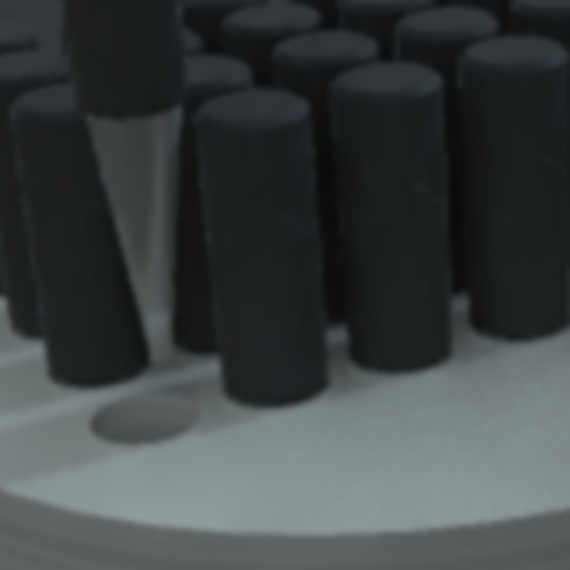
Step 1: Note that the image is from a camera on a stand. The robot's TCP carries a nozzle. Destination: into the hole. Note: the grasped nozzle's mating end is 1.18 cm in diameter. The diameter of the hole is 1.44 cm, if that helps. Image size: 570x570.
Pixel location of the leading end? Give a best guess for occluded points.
(161, 357)
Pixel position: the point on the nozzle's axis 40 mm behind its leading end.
(127, 62)
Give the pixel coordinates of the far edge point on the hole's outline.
(142, 395)
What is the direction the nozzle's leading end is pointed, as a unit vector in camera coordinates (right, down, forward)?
[0.09, 0.91, 0.42]
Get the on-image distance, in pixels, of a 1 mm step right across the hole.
7.7
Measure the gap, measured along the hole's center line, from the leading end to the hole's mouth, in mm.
6 mm
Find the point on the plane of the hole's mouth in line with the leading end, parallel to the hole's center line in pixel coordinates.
(166, 399)
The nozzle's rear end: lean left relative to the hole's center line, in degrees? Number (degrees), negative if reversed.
0.0
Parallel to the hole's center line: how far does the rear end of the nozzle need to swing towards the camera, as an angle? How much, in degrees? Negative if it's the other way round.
0.0
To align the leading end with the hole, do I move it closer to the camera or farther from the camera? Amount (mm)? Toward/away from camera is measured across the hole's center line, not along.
closer, 5 mm
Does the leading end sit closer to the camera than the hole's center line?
no
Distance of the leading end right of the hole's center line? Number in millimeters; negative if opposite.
3
